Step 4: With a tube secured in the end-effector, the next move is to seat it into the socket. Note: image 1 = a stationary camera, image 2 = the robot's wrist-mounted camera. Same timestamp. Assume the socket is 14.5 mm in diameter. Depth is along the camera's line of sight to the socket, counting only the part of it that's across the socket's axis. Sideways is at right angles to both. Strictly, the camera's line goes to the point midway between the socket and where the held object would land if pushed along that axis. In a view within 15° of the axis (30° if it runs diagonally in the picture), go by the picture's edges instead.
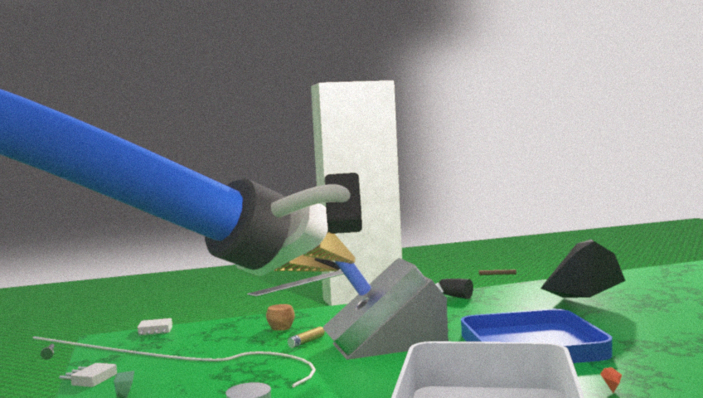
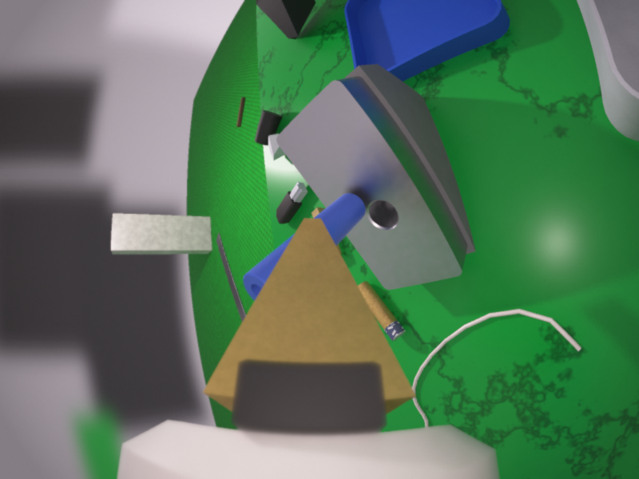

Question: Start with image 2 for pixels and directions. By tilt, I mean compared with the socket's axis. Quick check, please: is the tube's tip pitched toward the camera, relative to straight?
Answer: No
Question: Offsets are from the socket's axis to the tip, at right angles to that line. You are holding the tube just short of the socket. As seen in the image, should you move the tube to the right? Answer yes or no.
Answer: Yes
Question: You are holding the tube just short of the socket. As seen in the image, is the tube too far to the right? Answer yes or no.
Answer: No
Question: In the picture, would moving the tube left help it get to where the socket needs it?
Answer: No
